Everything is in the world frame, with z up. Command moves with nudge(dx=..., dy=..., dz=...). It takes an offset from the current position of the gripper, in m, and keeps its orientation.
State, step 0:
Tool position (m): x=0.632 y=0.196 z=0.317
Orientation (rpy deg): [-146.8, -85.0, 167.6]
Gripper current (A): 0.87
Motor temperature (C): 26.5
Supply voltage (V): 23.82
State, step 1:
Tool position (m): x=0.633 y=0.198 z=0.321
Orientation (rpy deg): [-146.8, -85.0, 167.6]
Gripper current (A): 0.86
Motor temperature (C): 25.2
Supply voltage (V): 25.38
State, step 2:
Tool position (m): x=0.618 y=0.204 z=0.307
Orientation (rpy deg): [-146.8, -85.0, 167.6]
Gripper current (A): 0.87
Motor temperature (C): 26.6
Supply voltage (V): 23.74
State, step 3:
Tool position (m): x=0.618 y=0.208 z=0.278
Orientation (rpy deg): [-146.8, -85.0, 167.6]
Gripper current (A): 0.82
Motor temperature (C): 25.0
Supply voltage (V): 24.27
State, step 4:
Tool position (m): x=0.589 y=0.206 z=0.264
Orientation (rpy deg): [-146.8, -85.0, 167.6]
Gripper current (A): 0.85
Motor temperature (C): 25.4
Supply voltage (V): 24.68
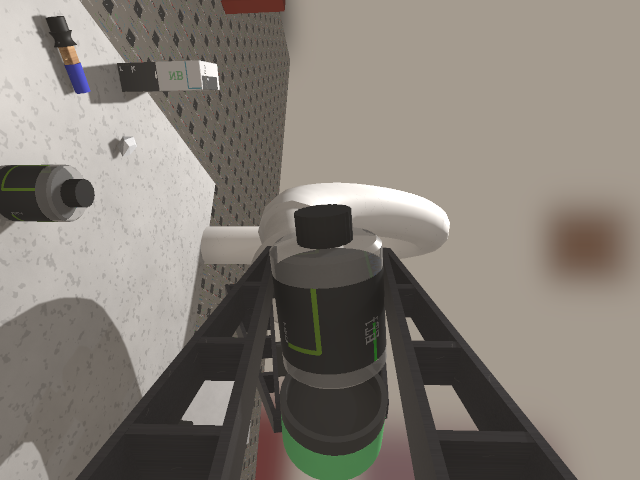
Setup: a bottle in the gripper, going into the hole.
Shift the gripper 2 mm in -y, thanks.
nudge(dx=0.000, dy=-0.002, dz=0.000)
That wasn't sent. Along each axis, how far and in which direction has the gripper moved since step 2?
x=-0.029 y=0.002 z=-0.043
